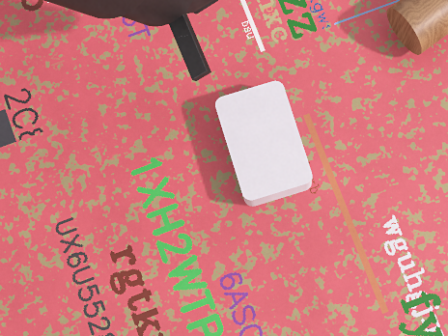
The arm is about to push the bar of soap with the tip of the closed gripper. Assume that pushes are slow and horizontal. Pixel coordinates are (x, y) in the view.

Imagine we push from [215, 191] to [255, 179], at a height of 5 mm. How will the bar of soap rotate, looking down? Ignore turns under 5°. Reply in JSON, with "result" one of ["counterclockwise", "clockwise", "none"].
{"result": "counterclockwise"}
